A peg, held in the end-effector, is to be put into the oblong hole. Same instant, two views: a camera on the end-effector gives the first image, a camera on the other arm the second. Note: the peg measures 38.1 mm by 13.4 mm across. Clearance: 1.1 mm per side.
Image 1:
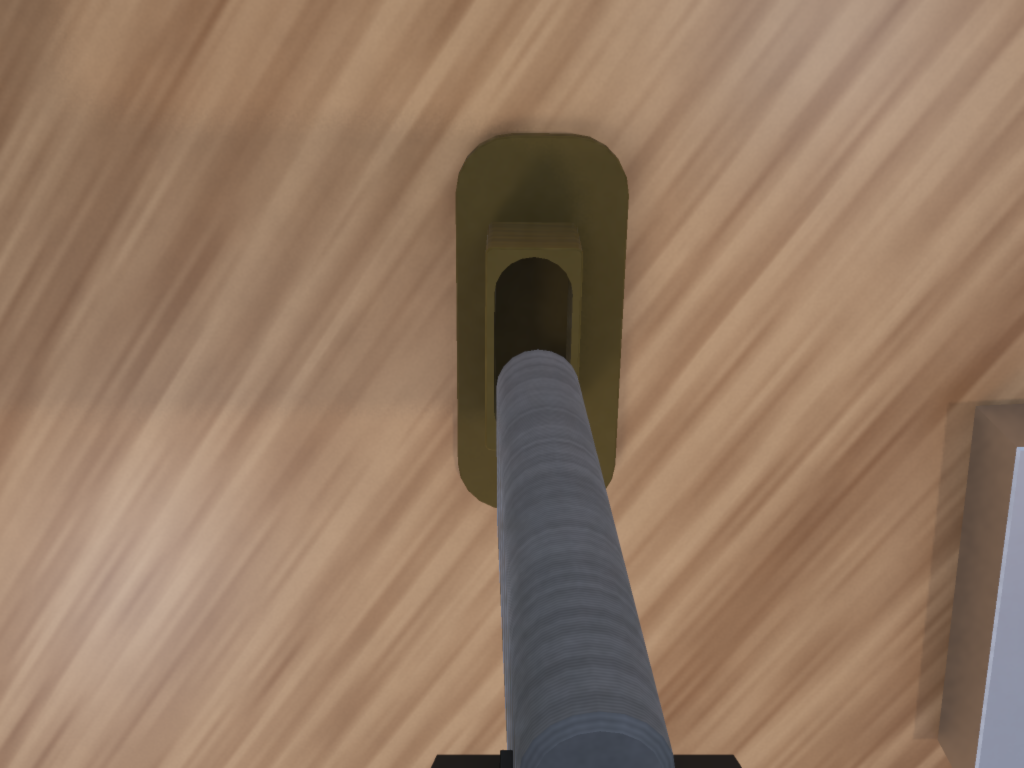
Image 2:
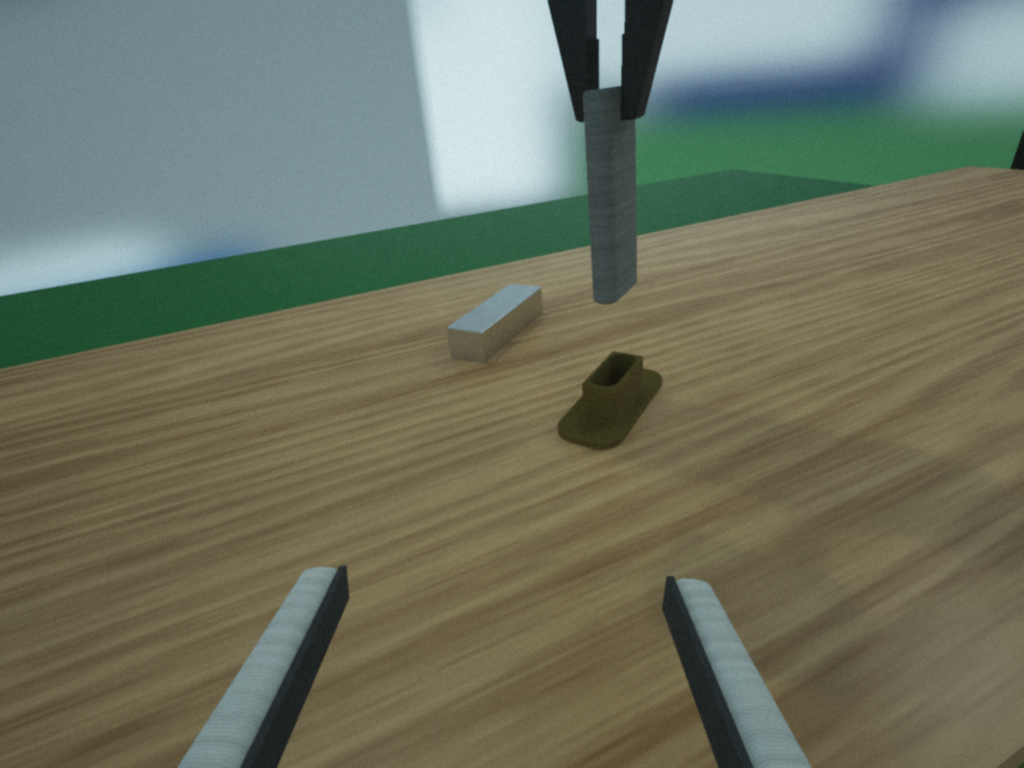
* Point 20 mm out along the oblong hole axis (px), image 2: (614, 336)
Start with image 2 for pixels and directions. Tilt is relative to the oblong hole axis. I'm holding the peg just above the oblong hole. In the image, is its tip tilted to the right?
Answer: Yes
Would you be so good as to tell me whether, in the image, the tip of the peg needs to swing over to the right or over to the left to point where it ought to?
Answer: It needs to swing 2° over to the left.
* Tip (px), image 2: (615, 292)
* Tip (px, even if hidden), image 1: (536, 455)
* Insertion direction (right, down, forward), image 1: [0.00, -0.37, 0.93]
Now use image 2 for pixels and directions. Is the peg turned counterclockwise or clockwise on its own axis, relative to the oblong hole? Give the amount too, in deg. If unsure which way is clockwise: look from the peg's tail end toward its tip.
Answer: Counterclockwise, 1 deg
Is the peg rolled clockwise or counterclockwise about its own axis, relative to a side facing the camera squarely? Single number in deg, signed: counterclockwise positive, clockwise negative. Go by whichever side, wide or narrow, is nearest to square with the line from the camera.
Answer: -22
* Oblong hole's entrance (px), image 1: (532, 353)
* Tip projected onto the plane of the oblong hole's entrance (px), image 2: (614, 367)
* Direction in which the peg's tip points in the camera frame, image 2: [0.12, 0.87, 0.47]
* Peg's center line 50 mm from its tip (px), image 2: (612, 191)
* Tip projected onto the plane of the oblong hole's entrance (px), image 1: (532, 362)
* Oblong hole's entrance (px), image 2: (613, 369)
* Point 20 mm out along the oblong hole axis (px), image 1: (534, 390)
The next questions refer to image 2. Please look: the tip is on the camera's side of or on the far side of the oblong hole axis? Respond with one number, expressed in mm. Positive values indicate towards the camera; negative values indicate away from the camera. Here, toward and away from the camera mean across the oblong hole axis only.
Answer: -2
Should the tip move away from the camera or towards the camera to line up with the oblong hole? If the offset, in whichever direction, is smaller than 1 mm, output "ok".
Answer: Towards
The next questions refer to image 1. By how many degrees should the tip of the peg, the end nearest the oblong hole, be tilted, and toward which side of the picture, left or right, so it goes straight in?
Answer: 2° to the right
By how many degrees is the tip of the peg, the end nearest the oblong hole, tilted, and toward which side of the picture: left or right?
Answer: 2° to the left
